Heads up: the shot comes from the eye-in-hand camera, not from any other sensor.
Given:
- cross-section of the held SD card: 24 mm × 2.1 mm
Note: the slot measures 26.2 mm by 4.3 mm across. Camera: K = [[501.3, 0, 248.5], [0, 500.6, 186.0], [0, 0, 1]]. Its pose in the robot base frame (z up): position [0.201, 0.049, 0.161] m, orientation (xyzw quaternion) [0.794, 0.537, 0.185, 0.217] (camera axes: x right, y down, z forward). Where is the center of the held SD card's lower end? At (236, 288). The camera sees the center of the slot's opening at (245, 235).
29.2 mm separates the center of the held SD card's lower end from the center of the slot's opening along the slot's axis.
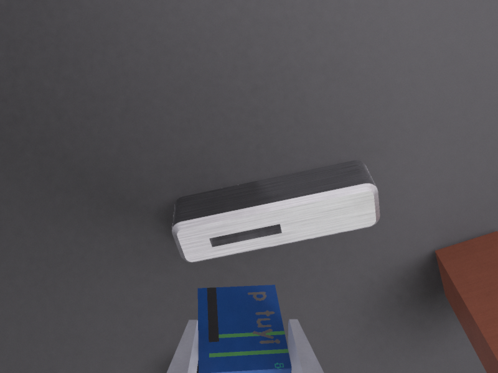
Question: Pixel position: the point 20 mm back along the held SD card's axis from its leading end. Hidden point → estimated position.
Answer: (241, 338)
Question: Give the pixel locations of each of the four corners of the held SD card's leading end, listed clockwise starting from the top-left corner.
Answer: (197, 287), (274, 284), (274, 289), (197, 292)
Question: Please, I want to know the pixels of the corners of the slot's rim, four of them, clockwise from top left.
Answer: (209, 238), (280, 223), (282, 233), (212, 247)
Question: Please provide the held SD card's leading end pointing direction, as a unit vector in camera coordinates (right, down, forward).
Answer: [-0.09, -0.51, 0.85]
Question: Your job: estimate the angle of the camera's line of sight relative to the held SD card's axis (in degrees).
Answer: 43
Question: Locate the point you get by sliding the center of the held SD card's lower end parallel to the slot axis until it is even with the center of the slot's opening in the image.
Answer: (233, 230)
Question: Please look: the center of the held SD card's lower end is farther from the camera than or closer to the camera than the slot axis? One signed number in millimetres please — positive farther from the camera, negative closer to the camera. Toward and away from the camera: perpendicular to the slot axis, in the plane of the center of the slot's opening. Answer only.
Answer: -2.7
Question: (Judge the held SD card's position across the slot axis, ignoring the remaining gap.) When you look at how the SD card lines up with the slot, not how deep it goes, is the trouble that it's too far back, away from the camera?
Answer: No
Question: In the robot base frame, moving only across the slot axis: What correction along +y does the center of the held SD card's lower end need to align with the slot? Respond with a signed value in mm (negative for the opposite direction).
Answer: 3.3
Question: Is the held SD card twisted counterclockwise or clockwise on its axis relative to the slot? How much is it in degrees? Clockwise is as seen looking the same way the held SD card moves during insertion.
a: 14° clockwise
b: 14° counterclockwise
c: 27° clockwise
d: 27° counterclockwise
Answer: a
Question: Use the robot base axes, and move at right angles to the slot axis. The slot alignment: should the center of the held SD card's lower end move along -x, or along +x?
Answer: +x
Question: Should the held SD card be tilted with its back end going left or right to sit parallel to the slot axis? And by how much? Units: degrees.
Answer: 2° left
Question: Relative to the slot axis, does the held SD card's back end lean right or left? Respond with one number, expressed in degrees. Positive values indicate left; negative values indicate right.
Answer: -2
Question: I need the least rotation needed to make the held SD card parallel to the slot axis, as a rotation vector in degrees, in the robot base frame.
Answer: [2, 1, 0]
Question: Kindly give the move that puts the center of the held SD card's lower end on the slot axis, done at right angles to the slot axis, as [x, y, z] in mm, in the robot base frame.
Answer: [4.0, 3.3, 0.0]
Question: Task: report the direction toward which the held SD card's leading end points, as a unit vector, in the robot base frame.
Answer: [0.02, -0.04, -1.00]
